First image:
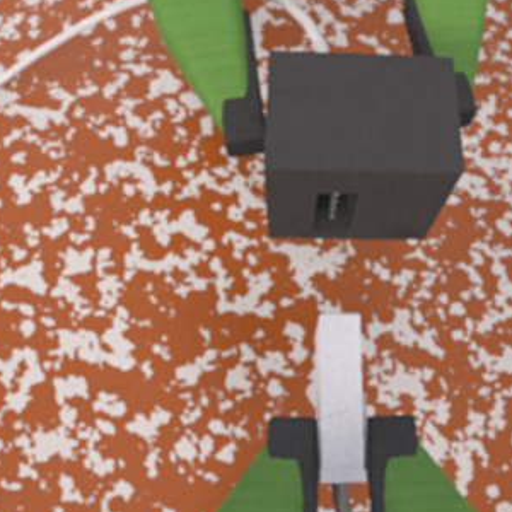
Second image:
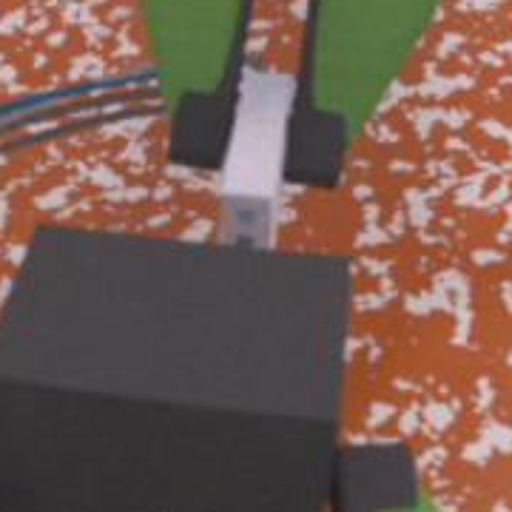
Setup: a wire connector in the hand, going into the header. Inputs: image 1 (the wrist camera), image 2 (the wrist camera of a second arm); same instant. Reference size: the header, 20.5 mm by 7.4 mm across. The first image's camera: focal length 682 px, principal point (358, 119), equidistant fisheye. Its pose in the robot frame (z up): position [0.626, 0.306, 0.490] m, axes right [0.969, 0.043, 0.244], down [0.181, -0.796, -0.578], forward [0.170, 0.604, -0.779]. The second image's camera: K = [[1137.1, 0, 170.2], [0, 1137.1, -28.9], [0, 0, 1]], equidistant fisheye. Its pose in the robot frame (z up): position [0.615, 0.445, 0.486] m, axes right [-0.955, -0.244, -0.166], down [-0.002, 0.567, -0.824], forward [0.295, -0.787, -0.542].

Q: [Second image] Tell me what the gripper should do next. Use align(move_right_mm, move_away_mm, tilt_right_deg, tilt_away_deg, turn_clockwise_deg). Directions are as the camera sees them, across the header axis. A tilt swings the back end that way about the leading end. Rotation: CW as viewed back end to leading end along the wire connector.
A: align(0.1, 0.0, 0, 0, 0)

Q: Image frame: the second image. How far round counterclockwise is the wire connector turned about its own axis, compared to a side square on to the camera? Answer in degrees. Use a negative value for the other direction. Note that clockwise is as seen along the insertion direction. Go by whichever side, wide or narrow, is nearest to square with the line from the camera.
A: -5

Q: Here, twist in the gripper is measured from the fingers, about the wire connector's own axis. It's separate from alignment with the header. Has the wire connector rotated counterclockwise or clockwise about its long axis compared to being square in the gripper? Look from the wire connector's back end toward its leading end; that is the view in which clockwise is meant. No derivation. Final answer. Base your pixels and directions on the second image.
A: clockwise
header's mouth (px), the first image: (334, 213)
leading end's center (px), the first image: (335, 324)
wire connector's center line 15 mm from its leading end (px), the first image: (337, 405)
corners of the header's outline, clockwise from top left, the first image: (317, 193), (358, 194), (348, 231), (312, 230)
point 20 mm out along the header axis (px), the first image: (335, 315)
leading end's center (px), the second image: (243, 254)
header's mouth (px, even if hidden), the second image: (222, 372)
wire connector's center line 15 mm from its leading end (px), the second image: (255, 185)
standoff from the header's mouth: 22 mm
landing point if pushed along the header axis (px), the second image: (222, 372)
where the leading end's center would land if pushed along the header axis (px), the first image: (334, 213)
